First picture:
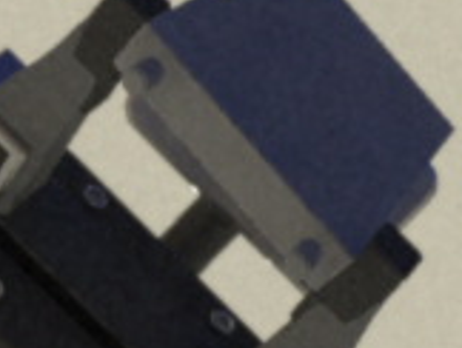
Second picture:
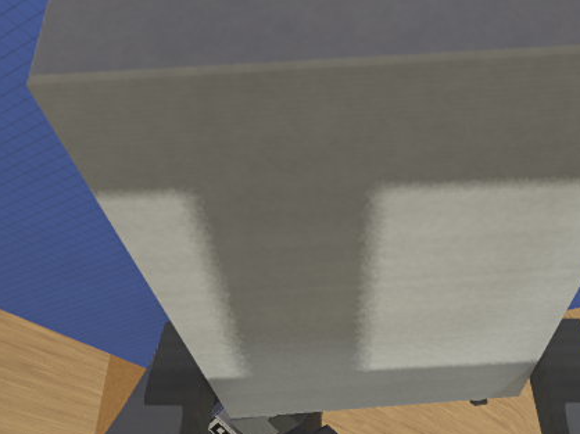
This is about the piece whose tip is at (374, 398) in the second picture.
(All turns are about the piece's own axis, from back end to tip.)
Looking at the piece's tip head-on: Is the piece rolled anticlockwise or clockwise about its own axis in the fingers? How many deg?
4 deg clockwise
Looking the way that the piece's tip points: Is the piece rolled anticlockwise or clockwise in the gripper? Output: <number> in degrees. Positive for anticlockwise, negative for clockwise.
4
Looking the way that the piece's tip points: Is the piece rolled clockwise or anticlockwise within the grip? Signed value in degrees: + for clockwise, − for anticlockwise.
-4
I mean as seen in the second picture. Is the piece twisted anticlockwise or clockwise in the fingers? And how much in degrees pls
4 deg anticlockwise
